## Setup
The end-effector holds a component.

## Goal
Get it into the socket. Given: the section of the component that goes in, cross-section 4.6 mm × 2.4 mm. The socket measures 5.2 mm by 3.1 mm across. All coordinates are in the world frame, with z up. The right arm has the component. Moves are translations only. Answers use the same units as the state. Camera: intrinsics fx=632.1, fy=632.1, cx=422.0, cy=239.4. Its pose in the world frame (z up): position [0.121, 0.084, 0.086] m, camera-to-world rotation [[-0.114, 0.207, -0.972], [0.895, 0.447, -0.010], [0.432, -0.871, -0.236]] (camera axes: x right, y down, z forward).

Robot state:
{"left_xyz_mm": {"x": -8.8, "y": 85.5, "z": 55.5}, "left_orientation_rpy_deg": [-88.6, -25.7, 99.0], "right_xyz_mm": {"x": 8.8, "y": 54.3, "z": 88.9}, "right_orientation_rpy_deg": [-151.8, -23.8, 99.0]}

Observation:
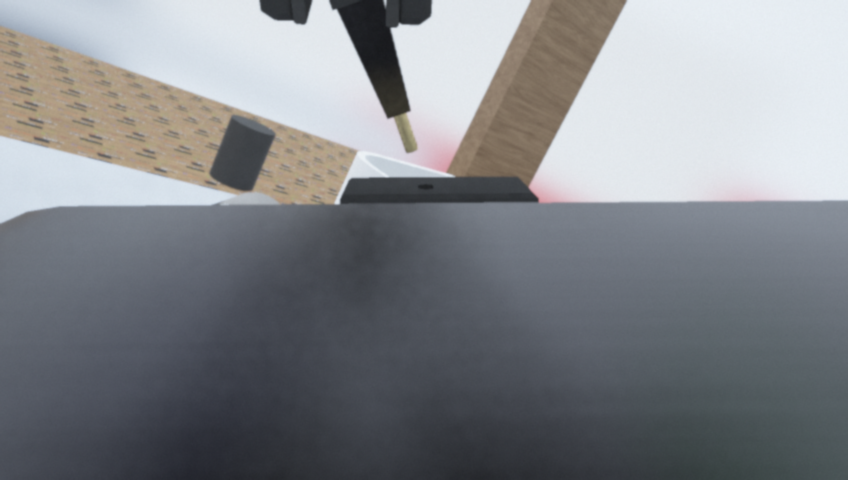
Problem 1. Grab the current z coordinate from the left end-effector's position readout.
55.5 mm

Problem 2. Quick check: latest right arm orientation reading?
[-151.8, -23.8, 99.0]

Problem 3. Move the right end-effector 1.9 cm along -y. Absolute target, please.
{"x": 8.8, "y": 35.3, "z": 88.9}
